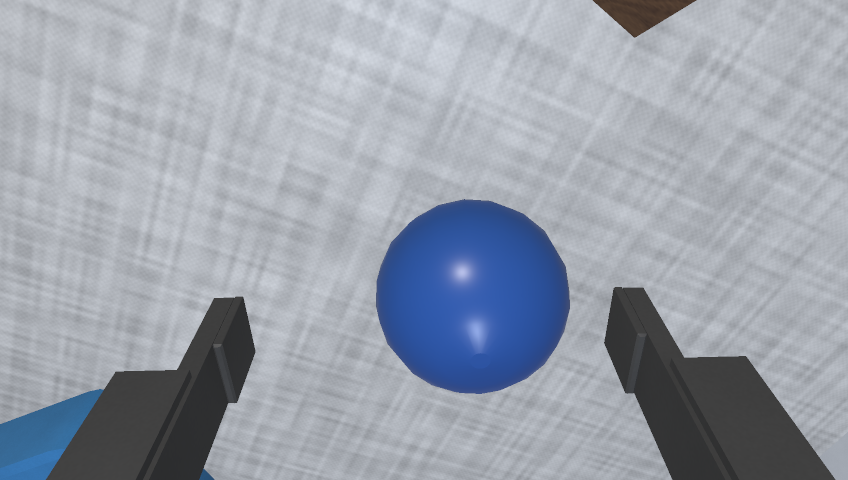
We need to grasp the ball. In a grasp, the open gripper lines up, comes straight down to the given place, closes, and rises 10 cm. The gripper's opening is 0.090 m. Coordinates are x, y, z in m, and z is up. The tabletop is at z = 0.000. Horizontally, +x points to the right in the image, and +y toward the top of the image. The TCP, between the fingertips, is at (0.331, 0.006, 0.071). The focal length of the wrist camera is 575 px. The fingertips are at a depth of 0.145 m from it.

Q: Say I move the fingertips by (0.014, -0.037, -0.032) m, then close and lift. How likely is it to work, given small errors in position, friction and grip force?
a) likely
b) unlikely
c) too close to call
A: a

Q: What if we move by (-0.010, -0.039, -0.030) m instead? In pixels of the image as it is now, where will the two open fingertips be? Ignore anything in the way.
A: (259, 358) and (531, 351)

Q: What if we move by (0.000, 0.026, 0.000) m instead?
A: (233, 236) and (626, 226)

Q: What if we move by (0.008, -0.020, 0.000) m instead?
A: (290, 383) and (624, 375)

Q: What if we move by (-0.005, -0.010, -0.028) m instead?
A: (262, 292) and (560, 285)

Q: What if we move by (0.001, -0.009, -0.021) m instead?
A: (276, 303) and (585, 295)

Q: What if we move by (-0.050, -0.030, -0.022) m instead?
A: (121, 355) and (411, 348)

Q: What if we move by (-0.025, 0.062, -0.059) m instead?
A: (180, 24) and (495, 15)
